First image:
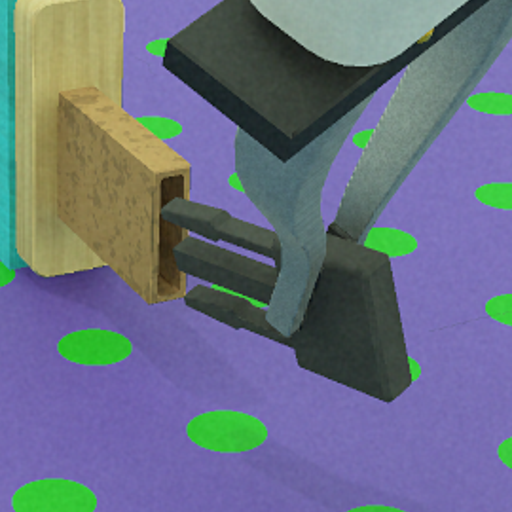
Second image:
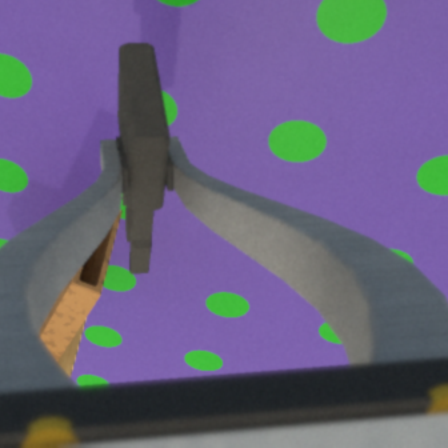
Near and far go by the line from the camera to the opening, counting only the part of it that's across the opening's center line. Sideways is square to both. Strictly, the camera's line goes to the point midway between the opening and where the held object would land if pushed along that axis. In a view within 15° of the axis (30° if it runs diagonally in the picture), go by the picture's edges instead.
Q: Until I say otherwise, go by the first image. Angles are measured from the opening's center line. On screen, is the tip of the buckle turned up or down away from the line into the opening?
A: down
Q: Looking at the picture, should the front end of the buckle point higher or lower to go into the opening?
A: higher
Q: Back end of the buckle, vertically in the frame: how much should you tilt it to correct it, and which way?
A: 16°, down
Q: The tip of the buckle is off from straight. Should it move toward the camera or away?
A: away
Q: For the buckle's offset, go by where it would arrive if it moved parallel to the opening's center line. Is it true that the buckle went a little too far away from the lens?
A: No
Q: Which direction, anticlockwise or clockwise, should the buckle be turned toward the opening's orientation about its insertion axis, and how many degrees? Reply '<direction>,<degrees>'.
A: clockwise,16
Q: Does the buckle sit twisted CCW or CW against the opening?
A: It sits twisted 16° CCW.
